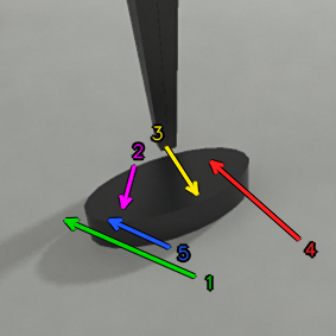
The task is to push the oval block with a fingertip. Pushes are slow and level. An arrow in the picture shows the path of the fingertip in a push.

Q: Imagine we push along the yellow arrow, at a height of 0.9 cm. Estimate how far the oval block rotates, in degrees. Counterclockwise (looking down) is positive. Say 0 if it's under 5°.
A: -23
